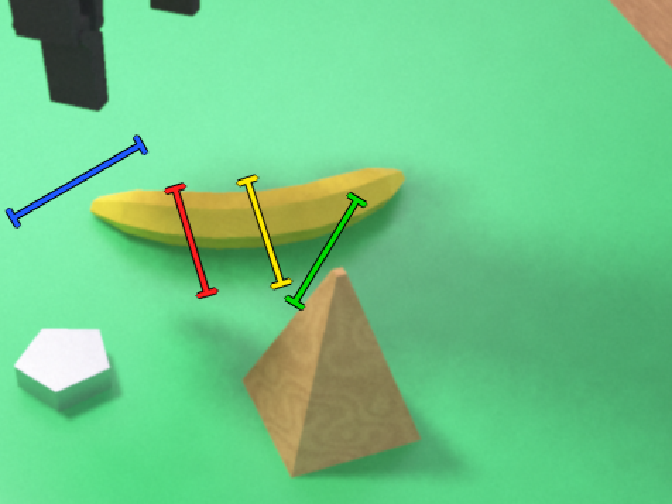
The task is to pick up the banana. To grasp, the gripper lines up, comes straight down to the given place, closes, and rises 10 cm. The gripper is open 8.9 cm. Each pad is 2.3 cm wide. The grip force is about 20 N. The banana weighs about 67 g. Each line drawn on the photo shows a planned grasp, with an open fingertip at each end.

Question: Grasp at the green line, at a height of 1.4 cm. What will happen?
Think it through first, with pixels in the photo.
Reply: Open fingertips: (294, 302) and (356, 199)
Way in: a finger hits the banana at (337, 179).
Answer: A finger hits the banana on the way in.
